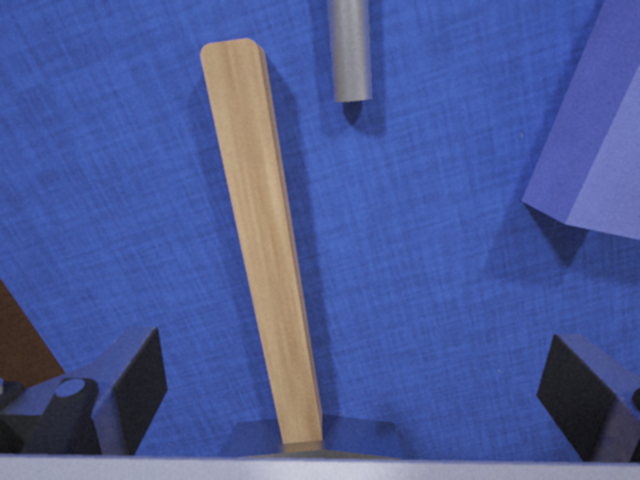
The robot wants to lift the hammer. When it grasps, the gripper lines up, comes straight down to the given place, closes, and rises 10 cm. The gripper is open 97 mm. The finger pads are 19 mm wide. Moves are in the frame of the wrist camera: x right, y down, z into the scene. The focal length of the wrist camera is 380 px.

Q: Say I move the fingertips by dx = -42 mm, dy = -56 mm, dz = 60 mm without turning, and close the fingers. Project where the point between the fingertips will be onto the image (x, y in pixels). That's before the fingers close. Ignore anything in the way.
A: [238, 180]

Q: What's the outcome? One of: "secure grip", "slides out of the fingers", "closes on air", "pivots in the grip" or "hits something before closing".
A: closes on air
